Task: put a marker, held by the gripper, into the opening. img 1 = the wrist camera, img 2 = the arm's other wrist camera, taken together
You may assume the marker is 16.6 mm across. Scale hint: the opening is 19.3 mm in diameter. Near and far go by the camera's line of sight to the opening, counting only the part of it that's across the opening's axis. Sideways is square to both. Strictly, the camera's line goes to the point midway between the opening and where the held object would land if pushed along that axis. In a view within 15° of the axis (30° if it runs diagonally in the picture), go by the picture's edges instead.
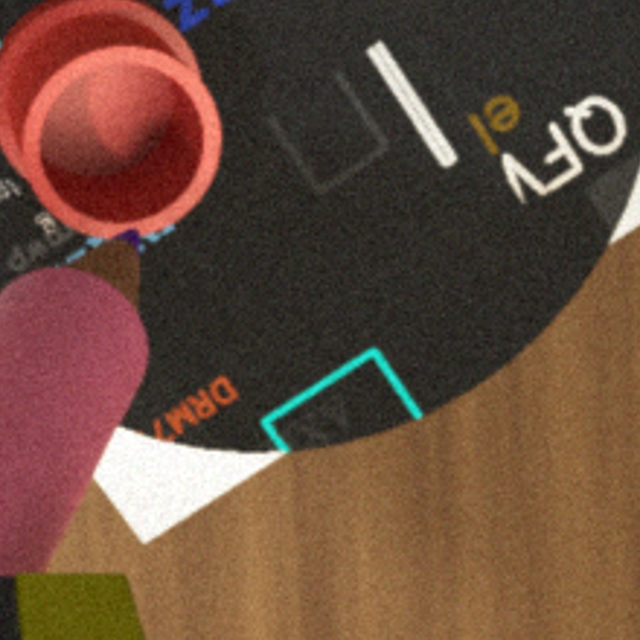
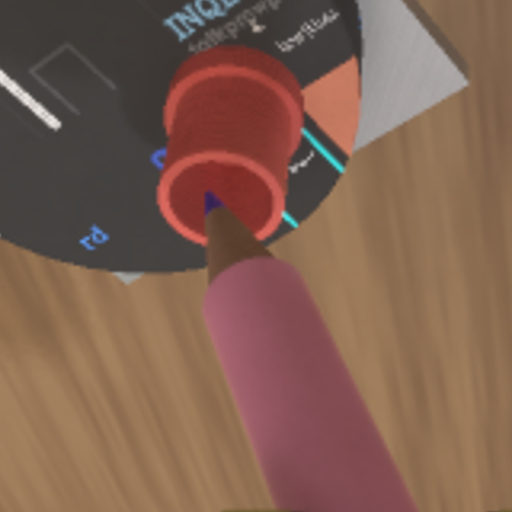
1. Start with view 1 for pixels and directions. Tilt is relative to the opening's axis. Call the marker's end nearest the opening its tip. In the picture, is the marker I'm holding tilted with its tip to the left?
No
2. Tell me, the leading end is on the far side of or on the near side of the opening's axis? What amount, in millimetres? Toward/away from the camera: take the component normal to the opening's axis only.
Far side, 7.7 mm
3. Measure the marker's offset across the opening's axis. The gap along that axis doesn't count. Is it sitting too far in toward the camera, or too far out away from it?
Too far out away from it
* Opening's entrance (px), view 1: (121, 144)
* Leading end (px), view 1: (132, 234)
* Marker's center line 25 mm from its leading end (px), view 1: (80, 320)
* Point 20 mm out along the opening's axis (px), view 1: (147, 187)
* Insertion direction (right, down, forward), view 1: [0.00, -0.28, 0.96]
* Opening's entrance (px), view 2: (221, 201)
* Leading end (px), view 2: (208, 194)
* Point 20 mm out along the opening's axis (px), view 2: (209, 277)
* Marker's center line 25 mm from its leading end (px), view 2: (245, 278)
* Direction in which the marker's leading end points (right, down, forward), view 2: [-0.34, -0.60, 0.73]
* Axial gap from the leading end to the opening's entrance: 8.3 mm
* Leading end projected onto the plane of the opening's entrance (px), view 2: (213, 164)
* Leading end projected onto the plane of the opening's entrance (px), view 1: (122, 215)
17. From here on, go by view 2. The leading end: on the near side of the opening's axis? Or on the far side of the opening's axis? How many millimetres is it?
Near side, 8.3 mm
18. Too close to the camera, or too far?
Too close.
